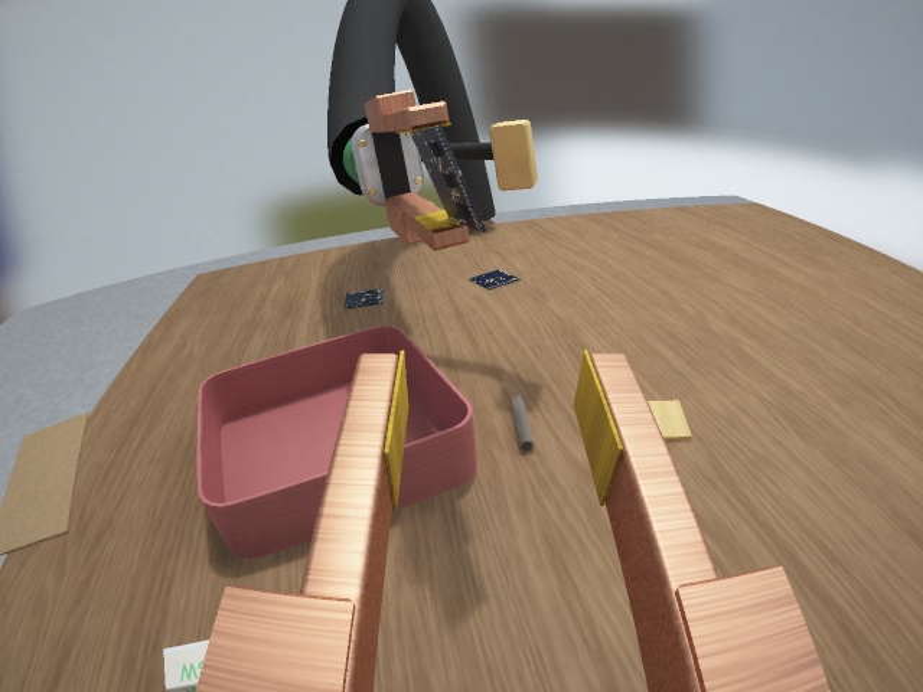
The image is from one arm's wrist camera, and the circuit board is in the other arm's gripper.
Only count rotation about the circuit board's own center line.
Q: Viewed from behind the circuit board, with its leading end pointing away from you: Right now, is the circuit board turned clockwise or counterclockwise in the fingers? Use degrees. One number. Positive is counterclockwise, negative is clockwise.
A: -13.5
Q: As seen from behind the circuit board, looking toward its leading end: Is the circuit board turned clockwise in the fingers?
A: yes
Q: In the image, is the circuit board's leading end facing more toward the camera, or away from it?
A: toward
